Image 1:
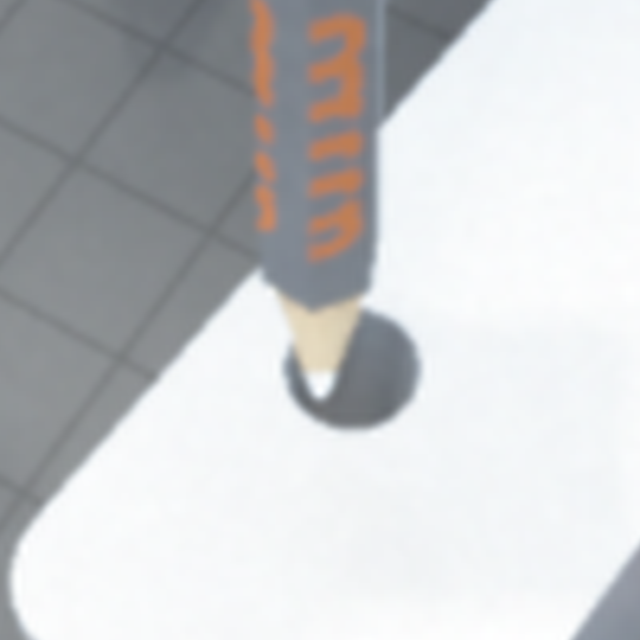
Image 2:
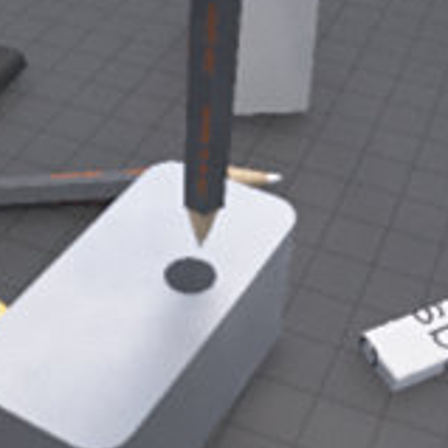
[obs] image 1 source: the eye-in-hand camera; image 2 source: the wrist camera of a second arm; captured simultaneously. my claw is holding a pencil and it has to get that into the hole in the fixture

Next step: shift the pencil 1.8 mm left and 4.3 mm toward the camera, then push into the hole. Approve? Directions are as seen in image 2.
No. Tilt the pencil's top 10° away from the camera, pivoting on its leading end. Then make that move, and guide it straight in.
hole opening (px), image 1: [352, 368]
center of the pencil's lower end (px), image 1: [319, 392]
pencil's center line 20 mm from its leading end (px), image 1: [319, 221]
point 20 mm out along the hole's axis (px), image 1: [352, 242]
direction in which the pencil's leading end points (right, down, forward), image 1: [0.00, 0.69, 0.72]
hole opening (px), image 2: [190, 275]
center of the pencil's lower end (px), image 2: [200, 246]
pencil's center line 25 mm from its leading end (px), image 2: [205, 164]
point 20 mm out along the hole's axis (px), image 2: [192, 199]
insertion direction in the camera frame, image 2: [0.05, 0.76, 0.65]
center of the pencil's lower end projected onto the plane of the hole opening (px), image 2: [199, 261]
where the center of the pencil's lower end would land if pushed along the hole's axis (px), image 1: [320, 414]
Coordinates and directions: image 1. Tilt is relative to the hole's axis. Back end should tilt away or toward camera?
toward
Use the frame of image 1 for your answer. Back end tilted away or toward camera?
away
